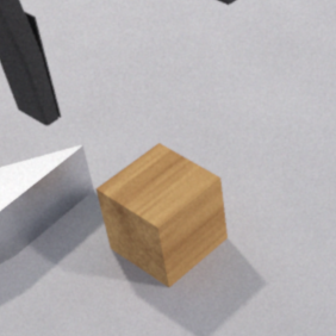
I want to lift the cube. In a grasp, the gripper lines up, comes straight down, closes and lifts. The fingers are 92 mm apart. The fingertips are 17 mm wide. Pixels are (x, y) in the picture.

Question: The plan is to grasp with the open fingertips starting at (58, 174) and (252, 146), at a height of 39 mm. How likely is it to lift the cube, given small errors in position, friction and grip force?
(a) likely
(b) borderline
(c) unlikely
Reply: c
